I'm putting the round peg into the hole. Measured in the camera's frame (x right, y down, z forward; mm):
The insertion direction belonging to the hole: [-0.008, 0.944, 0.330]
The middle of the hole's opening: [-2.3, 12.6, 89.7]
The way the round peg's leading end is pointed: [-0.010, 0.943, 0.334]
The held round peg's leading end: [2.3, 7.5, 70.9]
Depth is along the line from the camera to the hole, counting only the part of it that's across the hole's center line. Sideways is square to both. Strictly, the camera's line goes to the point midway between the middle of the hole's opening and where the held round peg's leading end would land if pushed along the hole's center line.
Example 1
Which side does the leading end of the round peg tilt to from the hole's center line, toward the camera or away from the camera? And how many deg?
0°
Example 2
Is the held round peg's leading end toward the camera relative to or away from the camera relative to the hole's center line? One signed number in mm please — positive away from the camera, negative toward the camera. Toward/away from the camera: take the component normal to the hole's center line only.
-16
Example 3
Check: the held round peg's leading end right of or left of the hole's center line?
right
